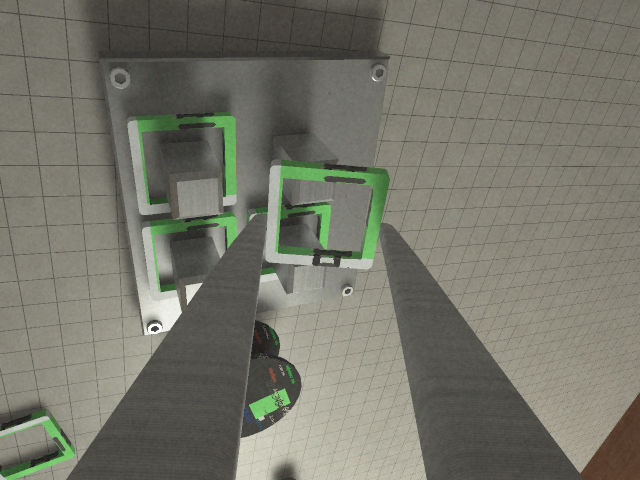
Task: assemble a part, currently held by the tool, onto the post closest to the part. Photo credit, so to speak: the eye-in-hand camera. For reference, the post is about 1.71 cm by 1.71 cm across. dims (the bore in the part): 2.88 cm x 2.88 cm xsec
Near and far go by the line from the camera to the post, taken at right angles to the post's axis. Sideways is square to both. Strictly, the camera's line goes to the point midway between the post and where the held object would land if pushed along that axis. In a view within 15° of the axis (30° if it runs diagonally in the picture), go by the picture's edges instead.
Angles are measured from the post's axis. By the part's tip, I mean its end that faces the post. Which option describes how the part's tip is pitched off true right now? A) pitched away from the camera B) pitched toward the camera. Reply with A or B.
A
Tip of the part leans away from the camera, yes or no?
Yes
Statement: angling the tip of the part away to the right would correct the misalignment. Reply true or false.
false
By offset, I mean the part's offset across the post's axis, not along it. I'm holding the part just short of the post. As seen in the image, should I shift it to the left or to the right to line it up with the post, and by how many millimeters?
To the right, 4.2 mm
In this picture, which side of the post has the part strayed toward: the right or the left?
It has strayed toward the left.
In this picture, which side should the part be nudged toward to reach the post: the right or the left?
It should be nudged toward the right.
